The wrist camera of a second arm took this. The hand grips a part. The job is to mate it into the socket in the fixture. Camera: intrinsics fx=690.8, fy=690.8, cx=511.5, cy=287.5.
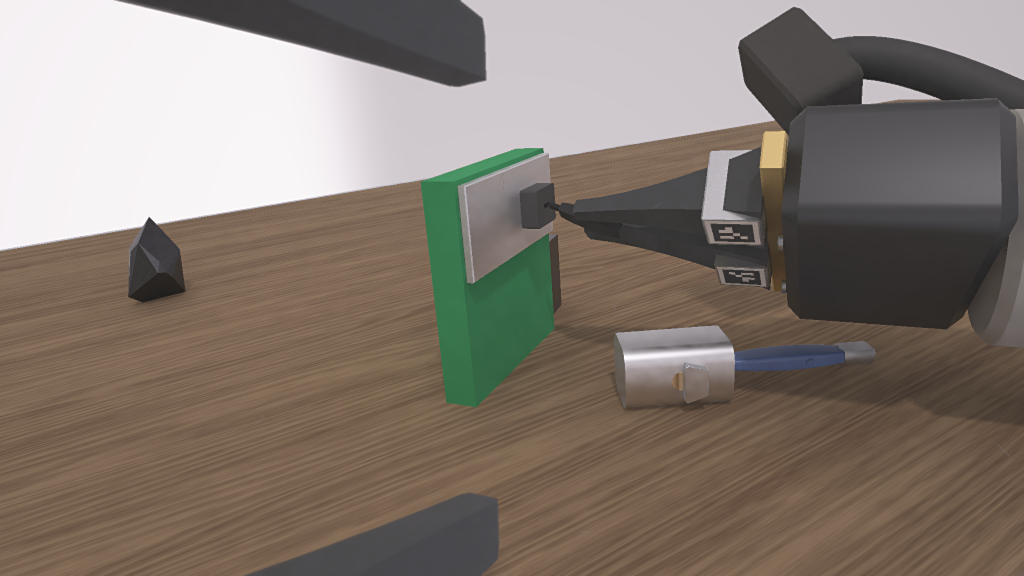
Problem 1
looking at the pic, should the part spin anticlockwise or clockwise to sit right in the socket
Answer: anticlockwise
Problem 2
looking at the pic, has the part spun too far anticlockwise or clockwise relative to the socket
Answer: clockwise
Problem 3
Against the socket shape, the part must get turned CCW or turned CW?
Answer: CCW
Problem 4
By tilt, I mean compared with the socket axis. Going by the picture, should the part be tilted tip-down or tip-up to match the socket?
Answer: tip-down
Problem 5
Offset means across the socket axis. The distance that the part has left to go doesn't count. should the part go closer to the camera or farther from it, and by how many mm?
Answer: farther from the camera, 4 mm
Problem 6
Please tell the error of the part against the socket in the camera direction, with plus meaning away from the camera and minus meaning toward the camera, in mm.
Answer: -4 mm
